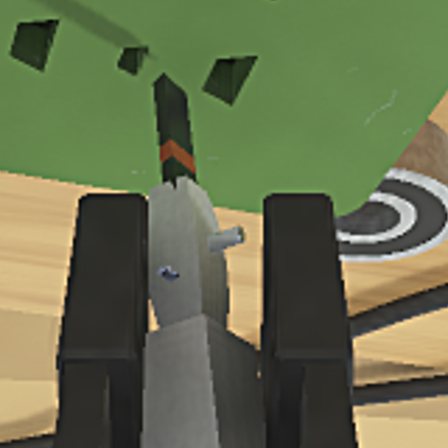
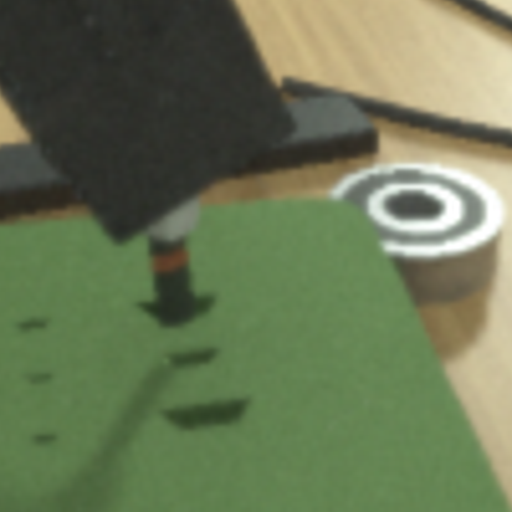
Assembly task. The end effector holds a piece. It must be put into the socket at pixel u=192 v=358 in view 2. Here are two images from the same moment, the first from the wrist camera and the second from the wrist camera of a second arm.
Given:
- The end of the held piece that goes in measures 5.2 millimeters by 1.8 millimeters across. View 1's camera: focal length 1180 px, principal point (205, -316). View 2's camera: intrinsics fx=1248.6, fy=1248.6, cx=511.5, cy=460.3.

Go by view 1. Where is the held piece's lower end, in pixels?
(167, 85)
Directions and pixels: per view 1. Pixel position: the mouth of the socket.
(130, 60)
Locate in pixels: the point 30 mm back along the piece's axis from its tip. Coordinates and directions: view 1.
(200, 395)
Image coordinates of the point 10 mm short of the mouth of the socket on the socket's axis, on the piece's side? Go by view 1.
(122, 147)
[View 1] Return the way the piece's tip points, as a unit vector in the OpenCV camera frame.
[-0.12, -0.66, 0.74]
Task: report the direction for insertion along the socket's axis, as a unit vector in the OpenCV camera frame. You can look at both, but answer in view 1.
[0.04, -0.64, 0.77]
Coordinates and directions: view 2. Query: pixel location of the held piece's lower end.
(181, 321)
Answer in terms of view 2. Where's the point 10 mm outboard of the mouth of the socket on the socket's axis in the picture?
(185, 287)
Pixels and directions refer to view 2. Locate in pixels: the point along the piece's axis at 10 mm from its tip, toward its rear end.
(170, 243)
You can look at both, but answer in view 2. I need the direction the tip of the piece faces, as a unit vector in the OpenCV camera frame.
[-0.02, 0.84, 0.54]
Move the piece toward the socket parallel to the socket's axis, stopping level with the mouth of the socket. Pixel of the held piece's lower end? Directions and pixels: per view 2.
(183, 338)
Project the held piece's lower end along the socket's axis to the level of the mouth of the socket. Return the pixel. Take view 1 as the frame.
(169, 64)
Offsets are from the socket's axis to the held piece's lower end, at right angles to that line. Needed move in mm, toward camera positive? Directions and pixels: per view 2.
4.1 mm
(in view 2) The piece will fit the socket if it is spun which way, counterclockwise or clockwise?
clockwise
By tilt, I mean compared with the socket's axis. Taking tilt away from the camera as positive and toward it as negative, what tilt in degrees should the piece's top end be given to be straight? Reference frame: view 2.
-9°
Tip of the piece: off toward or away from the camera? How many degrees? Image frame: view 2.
Toward, 9°
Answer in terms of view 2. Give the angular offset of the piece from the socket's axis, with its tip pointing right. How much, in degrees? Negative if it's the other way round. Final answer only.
1
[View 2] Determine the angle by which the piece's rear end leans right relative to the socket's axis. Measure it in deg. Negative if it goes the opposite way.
-1
